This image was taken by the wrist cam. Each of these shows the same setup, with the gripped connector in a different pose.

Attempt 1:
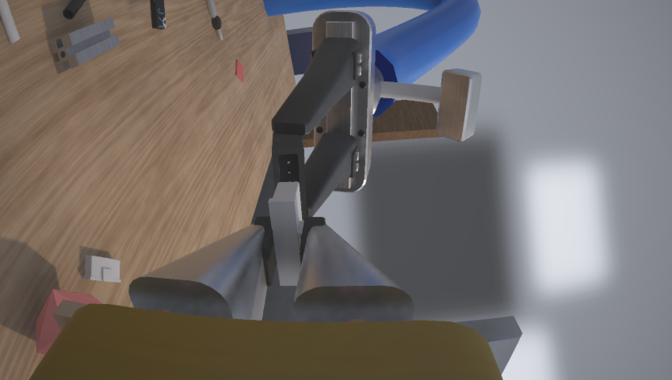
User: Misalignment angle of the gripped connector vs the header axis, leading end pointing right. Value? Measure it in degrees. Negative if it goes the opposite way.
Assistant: 8

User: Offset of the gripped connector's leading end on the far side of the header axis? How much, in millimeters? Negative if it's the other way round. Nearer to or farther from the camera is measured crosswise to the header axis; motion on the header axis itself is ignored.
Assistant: 0.1

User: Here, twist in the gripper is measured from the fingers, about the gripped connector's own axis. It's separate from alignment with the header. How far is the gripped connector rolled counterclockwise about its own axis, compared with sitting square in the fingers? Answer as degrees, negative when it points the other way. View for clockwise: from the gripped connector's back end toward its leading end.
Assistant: 2

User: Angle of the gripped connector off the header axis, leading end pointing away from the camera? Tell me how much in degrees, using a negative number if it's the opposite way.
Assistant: 4
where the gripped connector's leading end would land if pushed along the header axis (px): (290, 189)

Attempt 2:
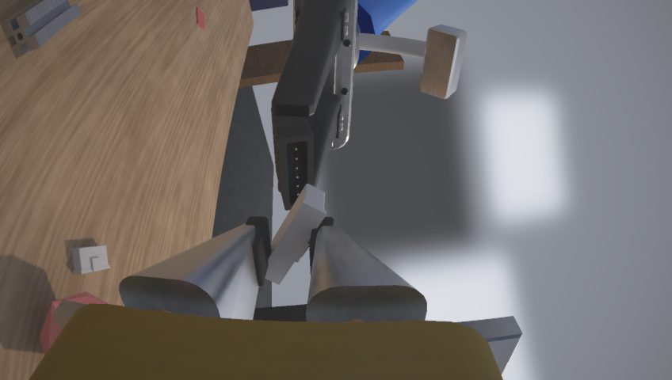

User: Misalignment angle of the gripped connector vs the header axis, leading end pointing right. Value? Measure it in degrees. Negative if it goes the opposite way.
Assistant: 13

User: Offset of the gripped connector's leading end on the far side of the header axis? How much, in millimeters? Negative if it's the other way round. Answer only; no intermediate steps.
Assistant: 1.8

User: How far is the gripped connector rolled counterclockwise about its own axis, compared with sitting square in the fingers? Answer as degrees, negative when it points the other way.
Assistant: -31

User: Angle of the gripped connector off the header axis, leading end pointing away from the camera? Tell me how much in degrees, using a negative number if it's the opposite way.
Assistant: 18
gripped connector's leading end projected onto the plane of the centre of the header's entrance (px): (285, 182)
